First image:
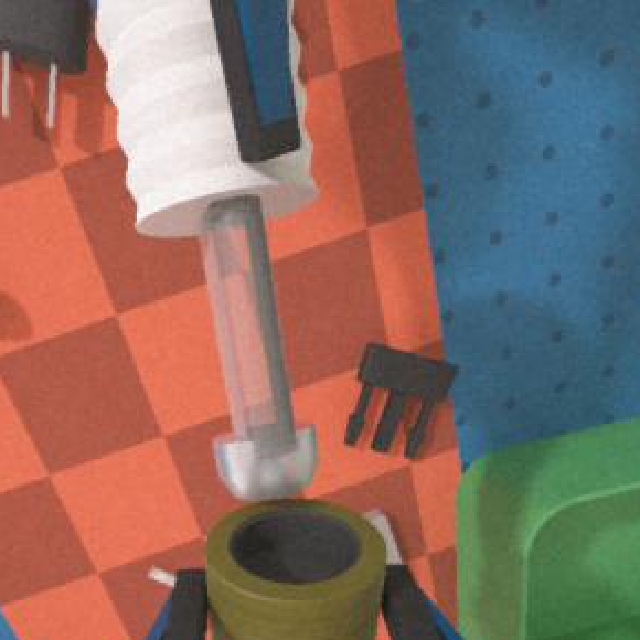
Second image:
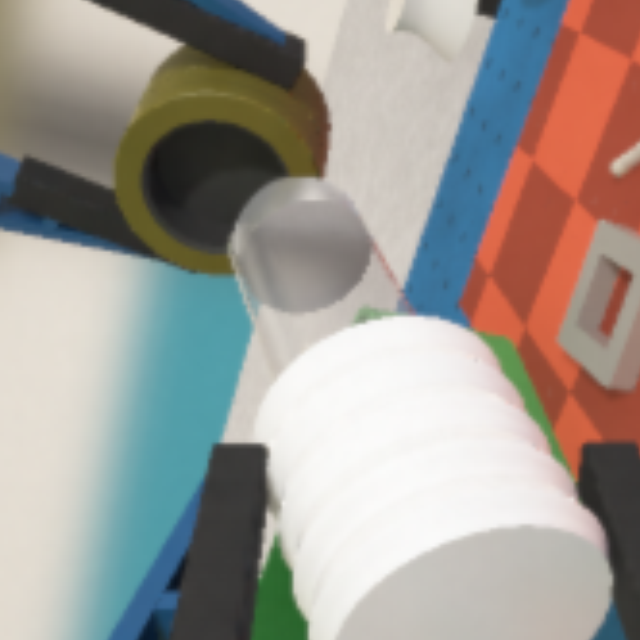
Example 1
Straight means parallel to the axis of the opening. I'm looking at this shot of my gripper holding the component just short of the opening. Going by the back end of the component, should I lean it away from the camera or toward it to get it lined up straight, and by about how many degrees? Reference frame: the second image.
Away from the camera, 5°

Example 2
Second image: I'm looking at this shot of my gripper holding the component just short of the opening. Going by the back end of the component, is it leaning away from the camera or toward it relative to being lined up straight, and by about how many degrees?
Toward the camera, 5°

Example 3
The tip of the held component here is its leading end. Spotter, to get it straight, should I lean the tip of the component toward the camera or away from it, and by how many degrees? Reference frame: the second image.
Toward the camera, 5°

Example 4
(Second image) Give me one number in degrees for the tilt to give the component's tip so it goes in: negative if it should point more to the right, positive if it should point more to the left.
-18°

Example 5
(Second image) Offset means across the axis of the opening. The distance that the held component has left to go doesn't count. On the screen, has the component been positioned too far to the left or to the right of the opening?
It has been positioned too far to the right.
